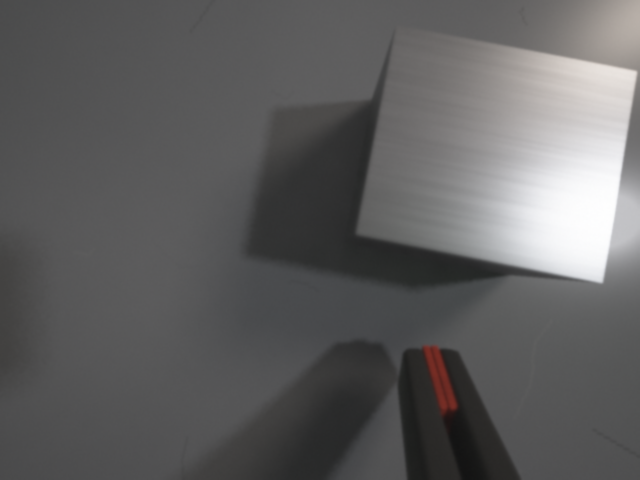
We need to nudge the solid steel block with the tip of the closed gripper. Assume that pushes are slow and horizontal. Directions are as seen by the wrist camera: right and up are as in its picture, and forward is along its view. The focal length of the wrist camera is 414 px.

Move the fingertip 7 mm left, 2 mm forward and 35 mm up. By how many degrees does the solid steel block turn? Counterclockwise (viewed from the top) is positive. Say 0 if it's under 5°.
-23
